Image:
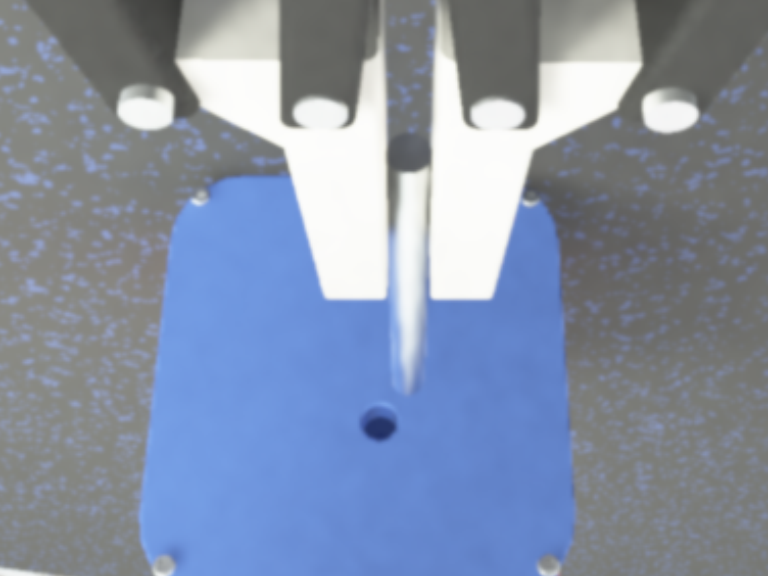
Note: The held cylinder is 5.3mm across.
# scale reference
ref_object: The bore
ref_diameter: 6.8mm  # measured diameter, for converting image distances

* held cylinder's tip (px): (408, 379)
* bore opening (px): (379, 421)
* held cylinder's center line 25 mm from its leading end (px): (408, 320)
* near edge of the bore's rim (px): (380, 439)
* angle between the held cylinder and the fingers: 2°
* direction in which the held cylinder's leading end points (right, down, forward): [-0.02, 0.49, 0.87]
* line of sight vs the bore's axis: 18°
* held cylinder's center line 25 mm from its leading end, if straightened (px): (408, 320)
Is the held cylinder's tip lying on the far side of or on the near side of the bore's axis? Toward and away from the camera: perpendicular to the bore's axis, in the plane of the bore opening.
near side
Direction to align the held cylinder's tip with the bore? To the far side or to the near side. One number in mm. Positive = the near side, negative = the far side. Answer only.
-4.8
